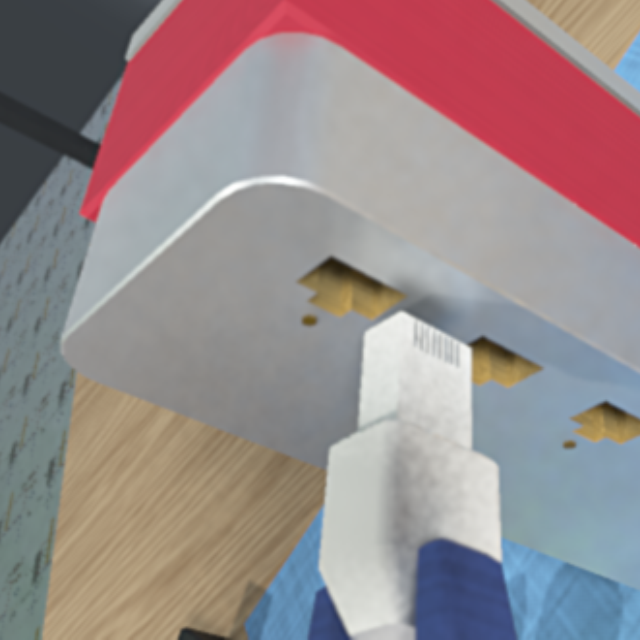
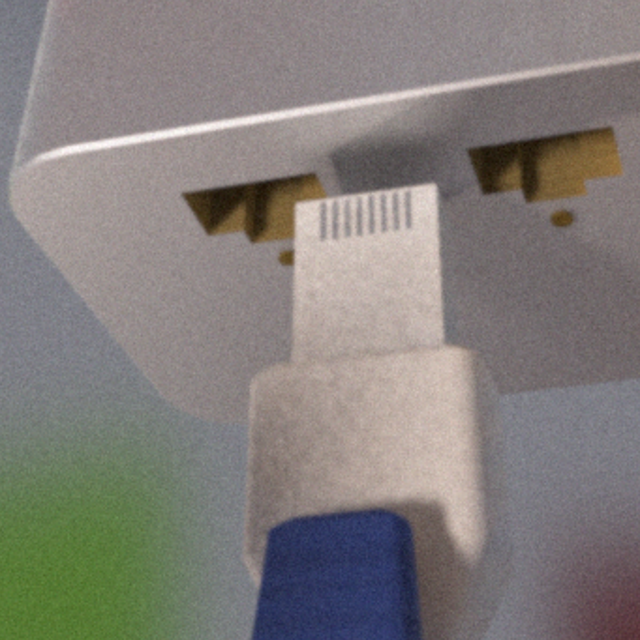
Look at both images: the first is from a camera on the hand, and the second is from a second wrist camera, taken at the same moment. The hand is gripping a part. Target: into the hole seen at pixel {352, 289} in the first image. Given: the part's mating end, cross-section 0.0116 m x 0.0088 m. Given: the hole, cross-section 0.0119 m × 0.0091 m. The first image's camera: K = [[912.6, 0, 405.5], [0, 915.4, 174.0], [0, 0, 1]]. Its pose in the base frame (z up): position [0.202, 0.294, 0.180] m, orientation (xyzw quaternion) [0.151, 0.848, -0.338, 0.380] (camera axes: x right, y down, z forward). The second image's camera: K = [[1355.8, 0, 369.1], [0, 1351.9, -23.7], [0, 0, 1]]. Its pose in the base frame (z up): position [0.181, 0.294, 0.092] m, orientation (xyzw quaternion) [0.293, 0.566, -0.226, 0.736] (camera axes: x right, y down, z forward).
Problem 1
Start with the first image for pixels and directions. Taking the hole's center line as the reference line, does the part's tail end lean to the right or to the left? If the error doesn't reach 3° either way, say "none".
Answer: none
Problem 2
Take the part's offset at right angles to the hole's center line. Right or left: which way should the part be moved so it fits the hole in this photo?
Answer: left
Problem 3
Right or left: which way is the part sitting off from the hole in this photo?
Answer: right
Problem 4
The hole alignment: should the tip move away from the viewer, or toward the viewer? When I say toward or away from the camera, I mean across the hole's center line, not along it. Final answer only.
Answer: toward
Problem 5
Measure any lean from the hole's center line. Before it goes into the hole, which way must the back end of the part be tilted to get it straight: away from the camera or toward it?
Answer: The back end must be tilted 2° toward the camera.
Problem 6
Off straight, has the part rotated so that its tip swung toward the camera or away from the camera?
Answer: Toward the camera
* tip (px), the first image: (418, 338)
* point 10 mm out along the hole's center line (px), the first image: (348, 361)
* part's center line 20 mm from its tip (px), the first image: (413, 498)
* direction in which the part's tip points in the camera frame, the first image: [0.03, -0.75, 0.66]
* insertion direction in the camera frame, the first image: [0.00, -0.73, 0.69]
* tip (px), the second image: (374, 211)
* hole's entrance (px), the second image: (259, 205)
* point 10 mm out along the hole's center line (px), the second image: (253, 309)
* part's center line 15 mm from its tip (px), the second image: (377, 384)
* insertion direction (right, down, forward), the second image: [0.00, -0.73, 0.69]
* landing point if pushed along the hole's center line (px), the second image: (374, 184)
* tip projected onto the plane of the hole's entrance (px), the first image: (418, 320)
